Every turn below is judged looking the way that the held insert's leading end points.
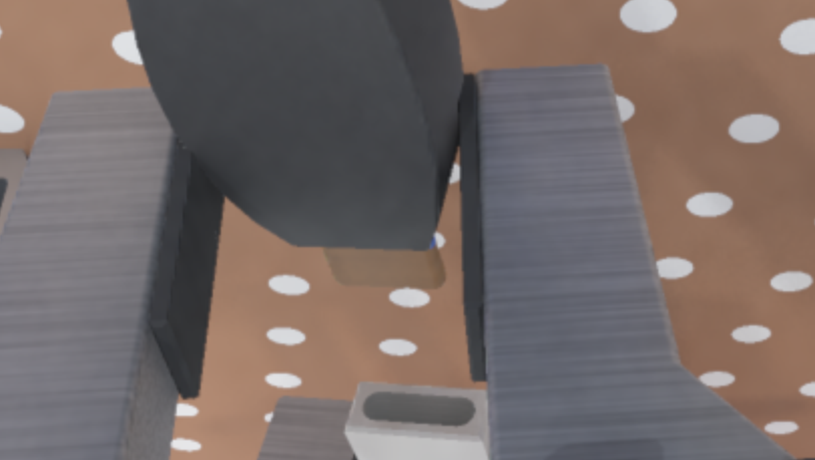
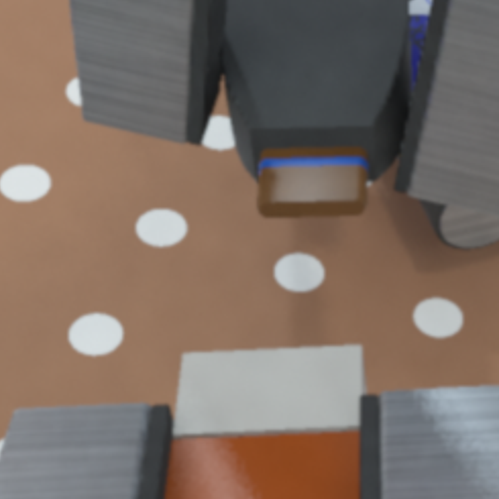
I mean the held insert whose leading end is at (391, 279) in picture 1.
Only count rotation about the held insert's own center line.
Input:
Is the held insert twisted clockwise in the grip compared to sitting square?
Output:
yes
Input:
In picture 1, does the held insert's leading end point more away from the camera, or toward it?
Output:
away
